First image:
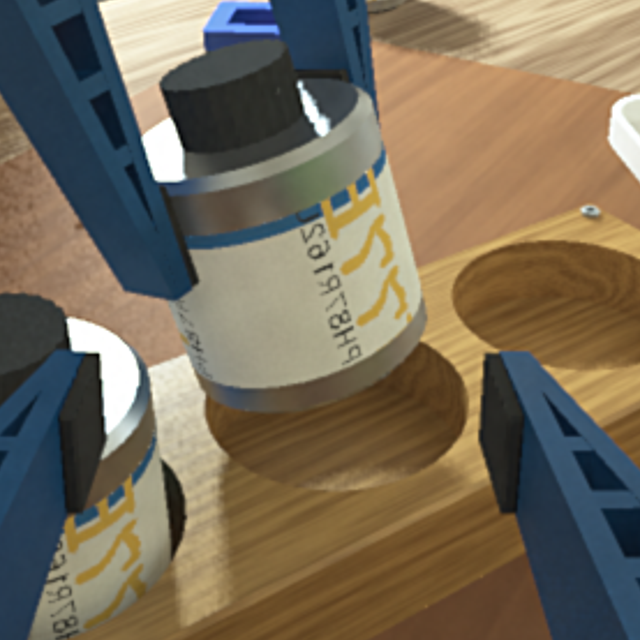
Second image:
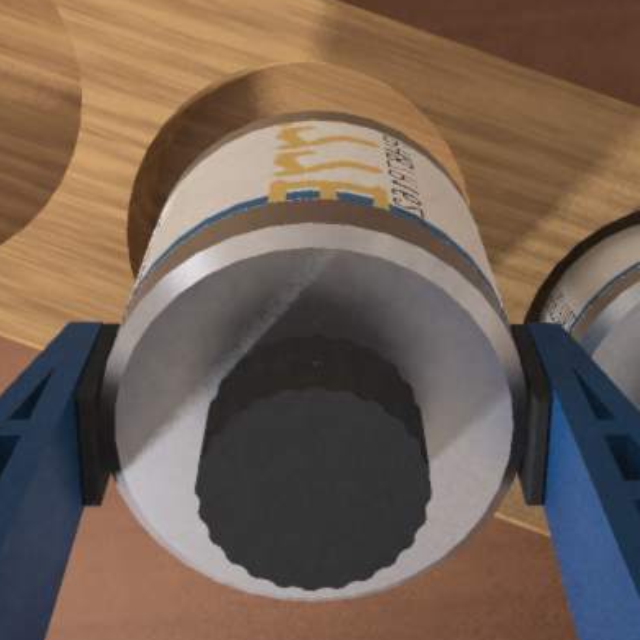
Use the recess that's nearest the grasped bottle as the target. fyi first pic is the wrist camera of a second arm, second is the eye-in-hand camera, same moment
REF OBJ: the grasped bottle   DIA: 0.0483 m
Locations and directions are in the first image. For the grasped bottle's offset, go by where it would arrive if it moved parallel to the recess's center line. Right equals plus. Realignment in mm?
4.7 mm

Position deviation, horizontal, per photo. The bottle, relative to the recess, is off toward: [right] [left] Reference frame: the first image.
Left

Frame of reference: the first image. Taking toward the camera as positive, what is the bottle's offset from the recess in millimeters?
2.0 mm

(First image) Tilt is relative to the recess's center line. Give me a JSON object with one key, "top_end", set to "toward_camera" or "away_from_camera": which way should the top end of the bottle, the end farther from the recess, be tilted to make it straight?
{"top_end": "toward_camera"}

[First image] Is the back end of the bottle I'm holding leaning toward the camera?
No.

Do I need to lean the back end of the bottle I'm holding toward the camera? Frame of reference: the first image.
Yes.

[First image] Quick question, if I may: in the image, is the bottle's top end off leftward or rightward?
It is off 14.0° leftward.
